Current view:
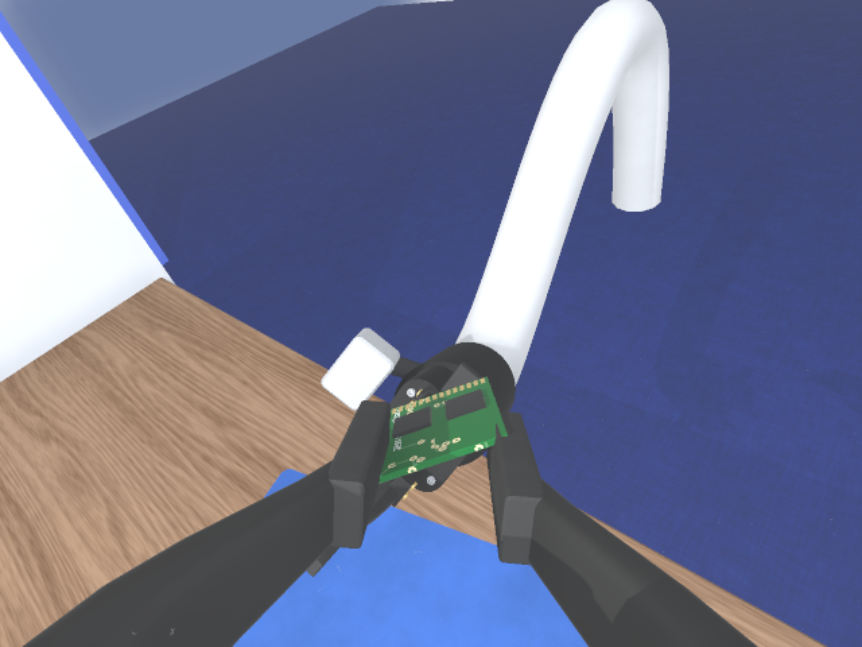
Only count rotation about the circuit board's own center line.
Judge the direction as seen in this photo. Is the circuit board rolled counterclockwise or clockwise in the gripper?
counterclockwise
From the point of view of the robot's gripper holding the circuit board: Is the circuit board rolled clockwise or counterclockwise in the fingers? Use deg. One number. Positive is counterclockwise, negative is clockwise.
24
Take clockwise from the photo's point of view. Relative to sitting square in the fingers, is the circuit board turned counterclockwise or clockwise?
counterclockwise
